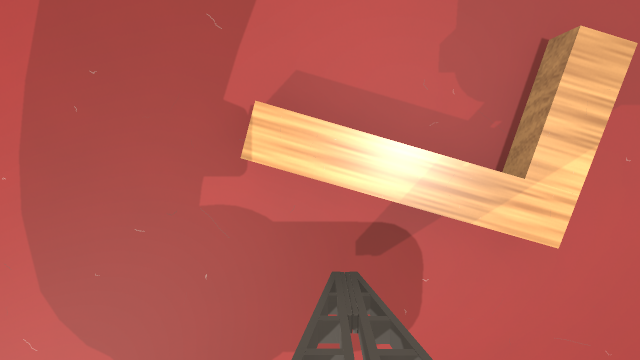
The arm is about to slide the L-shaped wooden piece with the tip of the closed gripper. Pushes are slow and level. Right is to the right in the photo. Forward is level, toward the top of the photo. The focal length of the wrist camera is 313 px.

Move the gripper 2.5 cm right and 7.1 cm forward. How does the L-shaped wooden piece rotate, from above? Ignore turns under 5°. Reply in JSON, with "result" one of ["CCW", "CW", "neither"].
{"result": "CW"}

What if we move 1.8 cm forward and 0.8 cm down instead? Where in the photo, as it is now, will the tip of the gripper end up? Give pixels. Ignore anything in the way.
[343, 228]

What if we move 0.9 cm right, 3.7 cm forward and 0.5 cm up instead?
[371, 189]
